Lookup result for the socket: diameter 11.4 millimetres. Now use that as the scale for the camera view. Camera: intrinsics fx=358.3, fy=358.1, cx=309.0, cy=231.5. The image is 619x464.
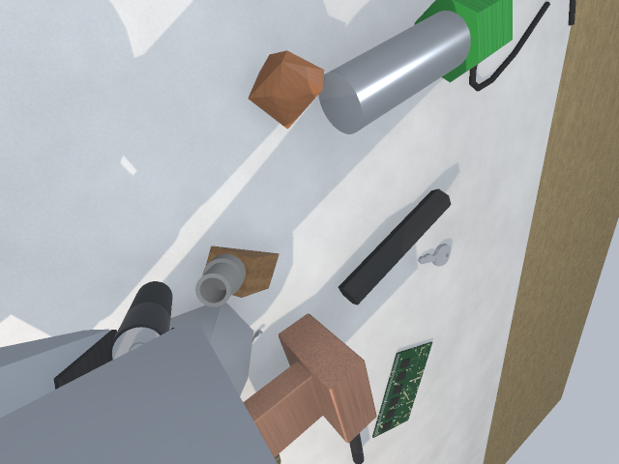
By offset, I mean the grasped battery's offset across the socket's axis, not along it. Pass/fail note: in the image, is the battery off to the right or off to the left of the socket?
Off to the left
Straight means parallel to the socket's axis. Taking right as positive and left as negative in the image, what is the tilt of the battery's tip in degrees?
-19°
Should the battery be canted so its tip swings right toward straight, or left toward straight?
Right
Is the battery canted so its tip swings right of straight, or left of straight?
Left
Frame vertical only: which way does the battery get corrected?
Toward the bottom
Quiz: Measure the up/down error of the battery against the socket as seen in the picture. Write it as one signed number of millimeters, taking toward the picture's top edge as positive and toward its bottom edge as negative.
+12.0 mm
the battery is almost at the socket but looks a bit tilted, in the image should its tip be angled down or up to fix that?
its tip should be angled up.
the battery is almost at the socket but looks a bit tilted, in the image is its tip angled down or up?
its tip is angled down.
